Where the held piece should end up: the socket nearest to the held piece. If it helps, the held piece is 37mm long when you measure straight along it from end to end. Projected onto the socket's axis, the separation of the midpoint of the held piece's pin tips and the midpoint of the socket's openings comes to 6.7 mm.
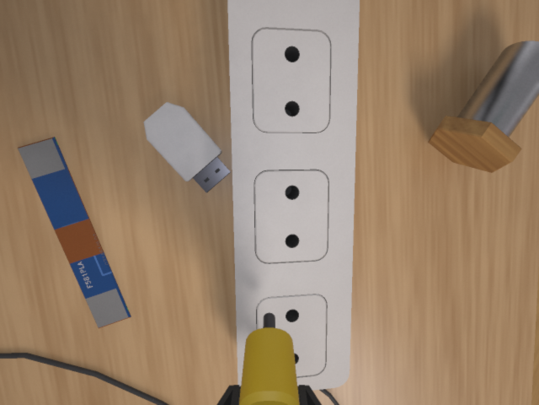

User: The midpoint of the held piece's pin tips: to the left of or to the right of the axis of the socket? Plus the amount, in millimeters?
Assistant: left, 8.7 mm
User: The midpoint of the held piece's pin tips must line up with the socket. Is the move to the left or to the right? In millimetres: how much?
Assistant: right, 8.7 mm
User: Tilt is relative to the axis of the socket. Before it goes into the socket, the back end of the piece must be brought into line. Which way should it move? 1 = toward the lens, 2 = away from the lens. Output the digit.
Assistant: 1
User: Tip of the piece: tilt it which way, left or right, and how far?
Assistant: 9.2° to the left
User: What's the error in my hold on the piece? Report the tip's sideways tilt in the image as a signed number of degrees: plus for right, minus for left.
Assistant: 9.2°
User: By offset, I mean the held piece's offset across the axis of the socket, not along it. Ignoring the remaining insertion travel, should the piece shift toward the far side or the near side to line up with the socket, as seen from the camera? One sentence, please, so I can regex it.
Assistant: It should shift toward the far side.
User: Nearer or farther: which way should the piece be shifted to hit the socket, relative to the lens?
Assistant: Farther
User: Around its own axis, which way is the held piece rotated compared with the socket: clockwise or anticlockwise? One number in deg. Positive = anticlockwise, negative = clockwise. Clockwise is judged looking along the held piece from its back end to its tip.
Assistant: 0.0
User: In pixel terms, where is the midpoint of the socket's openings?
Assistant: x=292, y=337
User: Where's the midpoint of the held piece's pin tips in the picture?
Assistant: x=269, y=337
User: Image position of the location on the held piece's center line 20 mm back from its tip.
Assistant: x=269, y=388
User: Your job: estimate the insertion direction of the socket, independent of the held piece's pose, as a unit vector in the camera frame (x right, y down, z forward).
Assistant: [-0.12, -0.12, 0.99]
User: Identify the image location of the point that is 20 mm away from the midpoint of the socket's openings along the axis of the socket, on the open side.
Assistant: x=304, y=374
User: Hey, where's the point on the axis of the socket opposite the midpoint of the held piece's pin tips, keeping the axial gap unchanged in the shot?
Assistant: x=295, y=348
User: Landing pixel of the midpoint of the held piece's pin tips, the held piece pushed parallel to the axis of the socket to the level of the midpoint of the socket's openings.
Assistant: x=267, y=327
